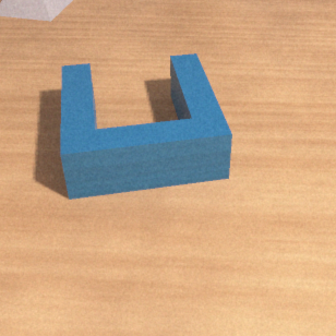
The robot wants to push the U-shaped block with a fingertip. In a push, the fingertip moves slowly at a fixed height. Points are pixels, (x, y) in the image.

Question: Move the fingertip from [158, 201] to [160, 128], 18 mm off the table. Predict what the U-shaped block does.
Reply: It slides, and turns counterclockwise by about 20° (seen from above).
